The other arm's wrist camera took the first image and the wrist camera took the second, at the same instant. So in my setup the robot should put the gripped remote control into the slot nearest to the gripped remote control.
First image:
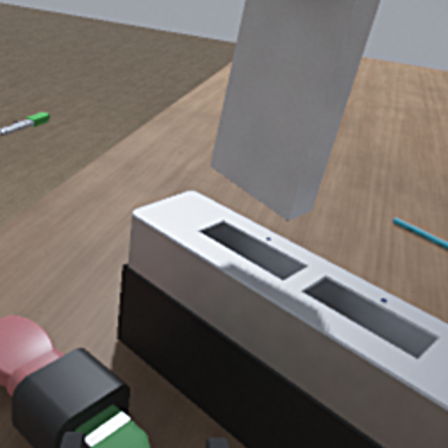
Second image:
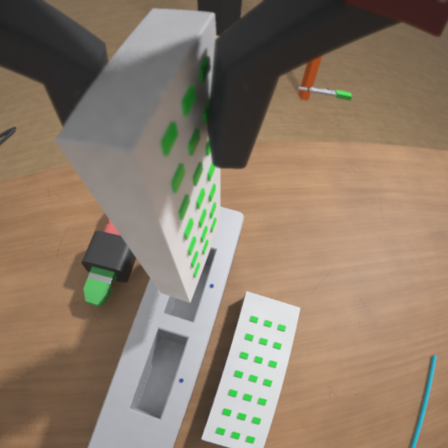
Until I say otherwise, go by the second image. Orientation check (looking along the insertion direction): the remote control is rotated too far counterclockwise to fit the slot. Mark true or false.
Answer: False
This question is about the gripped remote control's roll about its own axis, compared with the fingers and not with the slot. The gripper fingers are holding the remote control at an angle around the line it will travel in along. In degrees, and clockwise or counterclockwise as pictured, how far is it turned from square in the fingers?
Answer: 22 degrees, clockwise
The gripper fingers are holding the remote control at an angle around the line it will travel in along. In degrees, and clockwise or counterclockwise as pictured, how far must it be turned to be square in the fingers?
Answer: 22 degrees, counterclockwise
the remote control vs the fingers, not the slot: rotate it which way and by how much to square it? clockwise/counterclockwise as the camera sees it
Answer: counterclockwise, 22°
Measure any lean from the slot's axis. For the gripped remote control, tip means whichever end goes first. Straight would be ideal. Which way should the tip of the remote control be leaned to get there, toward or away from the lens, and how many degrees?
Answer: Toward the lens, 7°
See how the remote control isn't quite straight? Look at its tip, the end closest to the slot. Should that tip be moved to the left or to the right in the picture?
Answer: Left
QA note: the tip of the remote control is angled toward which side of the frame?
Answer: Right
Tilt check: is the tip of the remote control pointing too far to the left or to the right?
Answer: right
